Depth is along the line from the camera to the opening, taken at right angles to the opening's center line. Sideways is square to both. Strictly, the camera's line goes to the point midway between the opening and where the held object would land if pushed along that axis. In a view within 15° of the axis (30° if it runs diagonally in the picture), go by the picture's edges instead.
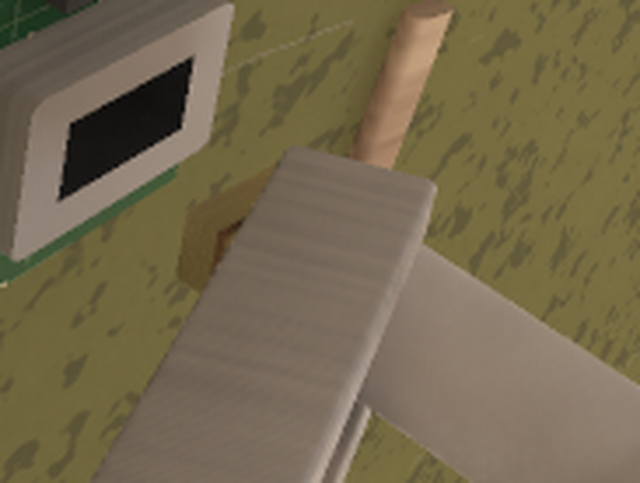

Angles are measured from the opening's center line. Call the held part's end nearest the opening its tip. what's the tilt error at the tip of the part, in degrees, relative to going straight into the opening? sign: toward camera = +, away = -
-6°
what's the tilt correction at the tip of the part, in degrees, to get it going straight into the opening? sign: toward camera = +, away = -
+6°
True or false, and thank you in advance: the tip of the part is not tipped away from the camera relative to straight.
False
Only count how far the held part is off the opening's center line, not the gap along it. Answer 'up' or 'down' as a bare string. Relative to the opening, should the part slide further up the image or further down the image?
up
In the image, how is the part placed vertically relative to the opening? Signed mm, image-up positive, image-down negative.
-1.3 mm
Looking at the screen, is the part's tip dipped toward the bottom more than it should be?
No
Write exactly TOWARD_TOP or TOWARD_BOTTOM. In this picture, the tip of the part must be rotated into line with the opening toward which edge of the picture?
TOWARD_BOTTOM
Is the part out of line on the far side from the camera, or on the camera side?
On the far side from the camera, 2.7 mm.
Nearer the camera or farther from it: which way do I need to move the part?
Nearer the camera.
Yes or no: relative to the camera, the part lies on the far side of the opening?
Yes
